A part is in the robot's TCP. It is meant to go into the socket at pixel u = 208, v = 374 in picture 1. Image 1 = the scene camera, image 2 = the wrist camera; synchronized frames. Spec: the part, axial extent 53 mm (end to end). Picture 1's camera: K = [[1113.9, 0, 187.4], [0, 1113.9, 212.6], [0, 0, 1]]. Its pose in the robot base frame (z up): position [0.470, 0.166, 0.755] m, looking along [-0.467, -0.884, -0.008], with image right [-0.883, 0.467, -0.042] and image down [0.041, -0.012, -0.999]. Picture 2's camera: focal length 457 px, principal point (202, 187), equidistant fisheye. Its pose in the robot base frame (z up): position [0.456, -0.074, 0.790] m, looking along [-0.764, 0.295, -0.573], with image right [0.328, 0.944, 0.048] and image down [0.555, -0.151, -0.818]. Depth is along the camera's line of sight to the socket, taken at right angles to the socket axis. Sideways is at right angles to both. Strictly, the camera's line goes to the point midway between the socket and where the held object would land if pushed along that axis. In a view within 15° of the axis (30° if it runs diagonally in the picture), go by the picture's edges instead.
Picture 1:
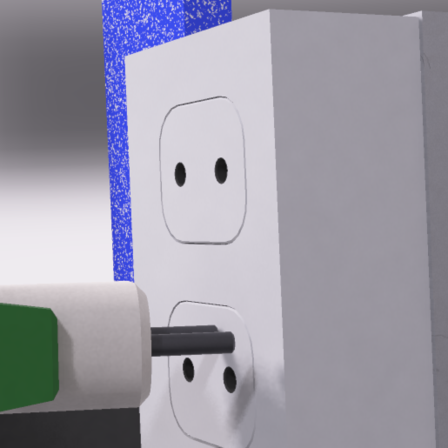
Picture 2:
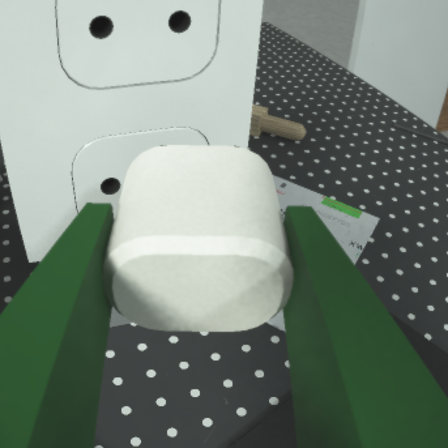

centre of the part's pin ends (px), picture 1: (225, 338)
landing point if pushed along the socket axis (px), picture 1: (240, 336)
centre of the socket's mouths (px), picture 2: (143, 181)
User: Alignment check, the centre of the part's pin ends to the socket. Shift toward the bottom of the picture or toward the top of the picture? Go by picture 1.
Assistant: down
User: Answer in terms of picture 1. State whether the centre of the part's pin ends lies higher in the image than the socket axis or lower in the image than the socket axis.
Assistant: higher
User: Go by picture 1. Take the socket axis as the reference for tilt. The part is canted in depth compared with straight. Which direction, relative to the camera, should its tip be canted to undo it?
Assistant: Away from the camera
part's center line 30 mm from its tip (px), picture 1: (81, 344)
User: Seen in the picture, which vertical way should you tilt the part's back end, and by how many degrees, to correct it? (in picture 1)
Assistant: Down, 4°
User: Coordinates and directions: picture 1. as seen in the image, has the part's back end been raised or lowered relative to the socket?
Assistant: it's been raised.
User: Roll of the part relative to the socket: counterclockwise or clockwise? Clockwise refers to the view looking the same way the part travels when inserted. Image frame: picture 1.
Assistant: counterclockwise
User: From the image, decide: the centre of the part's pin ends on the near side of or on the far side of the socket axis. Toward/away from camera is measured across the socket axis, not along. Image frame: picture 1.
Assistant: near side
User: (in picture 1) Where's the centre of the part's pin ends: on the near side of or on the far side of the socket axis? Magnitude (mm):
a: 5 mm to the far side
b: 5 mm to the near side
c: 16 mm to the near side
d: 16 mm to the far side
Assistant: c
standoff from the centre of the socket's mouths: 4 mm
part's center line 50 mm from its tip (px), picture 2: (197, 285)
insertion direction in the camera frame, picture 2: [-0.33, -0.56, 0.76]
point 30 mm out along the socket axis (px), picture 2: (173, 251)
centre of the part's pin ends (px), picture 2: (199, 151)
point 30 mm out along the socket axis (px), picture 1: (83, 390)
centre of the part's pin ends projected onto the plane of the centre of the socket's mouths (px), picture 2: (195, 144)
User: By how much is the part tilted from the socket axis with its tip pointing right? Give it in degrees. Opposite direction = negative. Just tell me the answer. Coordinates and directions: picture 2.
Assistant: 17
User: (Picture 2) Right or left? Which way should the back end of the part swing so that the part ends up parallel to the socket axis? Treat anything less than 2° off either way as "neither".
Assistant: right
